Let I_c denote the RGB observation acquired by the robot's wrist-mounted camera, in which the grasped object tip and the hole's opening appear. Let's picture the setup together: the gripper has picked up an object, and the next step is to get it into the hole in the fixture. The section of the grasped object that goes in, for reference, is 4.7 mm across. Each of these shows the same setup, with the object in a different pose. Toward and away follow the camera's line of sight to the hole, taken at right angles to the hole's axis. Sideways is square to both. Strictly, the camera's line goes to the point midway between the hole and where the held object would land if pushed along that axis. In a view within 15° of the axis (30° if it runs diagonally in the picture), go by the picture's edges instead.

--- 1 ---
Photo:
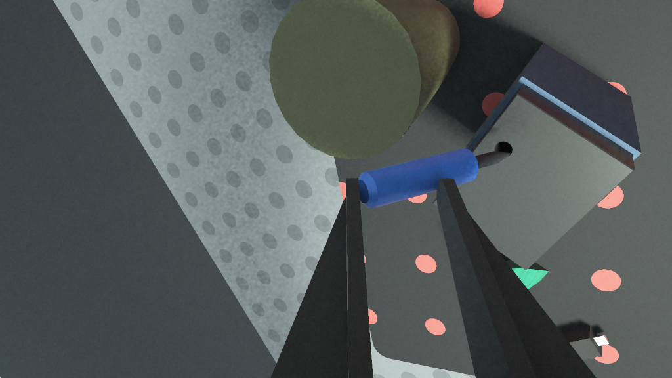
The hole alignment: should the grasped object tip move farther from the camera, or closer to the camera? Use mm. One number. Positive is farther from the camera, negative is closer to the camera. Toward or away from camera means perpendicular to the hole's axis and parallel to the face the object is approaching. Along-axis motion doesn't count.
+4
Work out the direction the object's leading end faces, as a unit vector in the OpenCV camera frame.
[0.88, -0.22, 0.42]

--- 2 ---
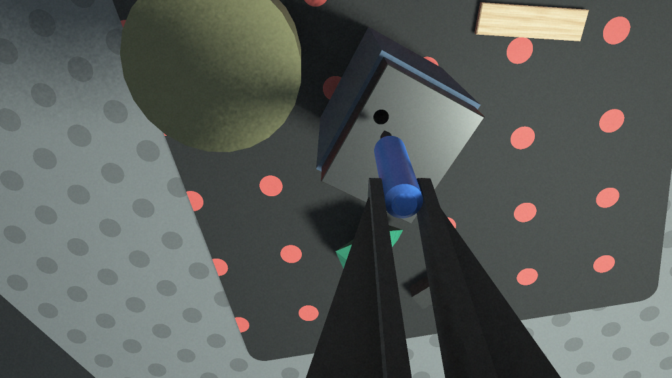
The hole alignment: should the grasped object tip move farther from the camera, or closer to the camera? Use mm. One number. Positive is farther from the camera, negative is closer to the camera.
-3
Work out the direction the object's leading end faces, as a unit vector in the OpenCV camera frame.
[0.00, -0.45, 0.89]

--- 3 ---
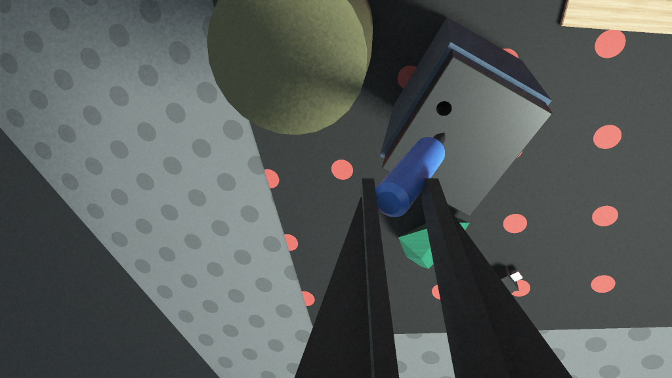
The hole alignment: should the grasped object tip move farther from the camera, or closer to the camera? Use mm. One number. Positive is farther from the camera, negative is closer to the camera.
-4
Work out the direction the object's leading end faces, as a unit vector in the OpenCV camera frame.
[0.45, -0.42, 0.79]

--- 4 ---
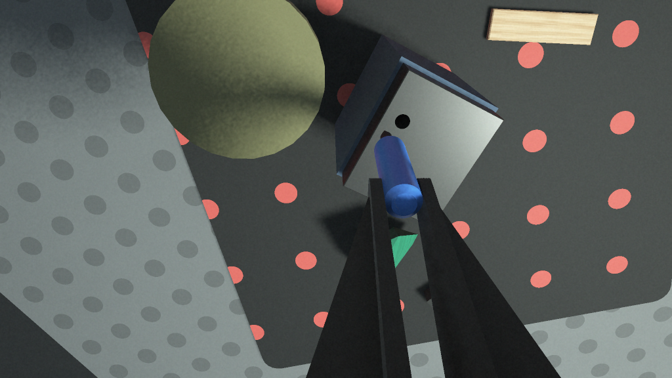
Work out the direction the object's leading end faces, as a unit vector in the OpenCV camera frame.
[0.00, -0.45, 0.89]

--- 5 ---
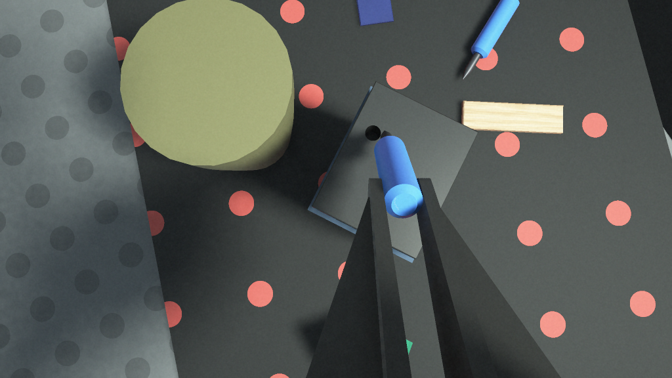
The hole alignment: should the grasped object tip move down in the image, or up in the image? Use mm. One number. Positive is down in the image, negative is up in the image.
0
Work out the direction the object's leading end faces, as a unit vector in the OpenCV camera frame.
[0.00, -0.45, 0.89]

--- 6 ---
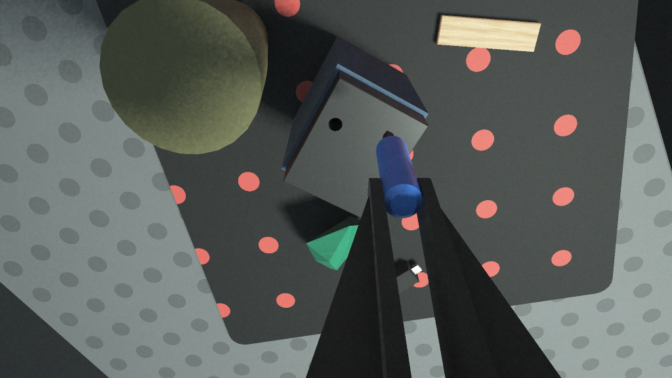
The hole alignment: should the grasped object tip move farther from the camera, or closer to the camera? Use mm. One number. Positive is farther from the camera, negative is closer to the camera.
+4
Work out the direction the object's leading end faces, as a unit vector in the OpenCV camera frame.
[0.02, -0.45, 0.89]

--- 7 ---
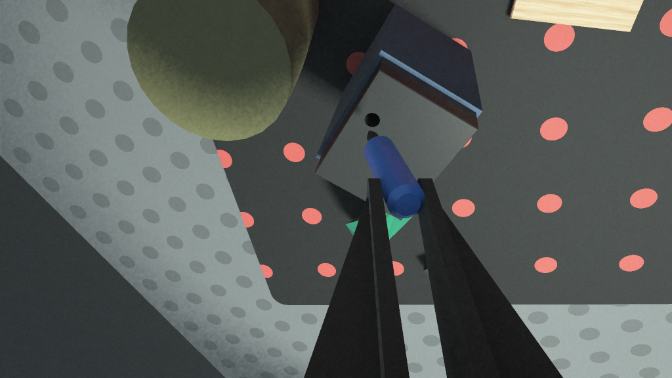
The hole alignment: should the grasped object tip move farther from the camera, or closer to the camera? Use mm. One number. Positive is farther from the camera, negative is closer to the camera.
0
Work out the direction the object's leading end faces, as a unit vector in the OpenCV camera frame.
[-0.12, -0.45, 0.88]

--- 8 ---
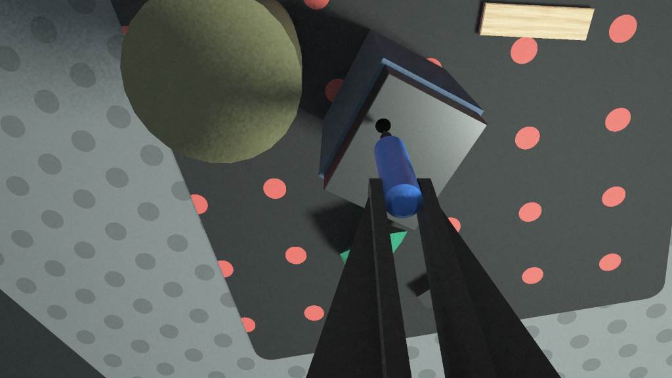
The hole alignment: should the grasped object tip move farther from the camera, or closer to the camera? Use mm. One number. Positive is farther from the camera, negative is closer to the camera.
0
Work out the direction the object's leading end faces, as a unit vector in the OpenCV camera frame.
[0.00, -0.45, 0.89]
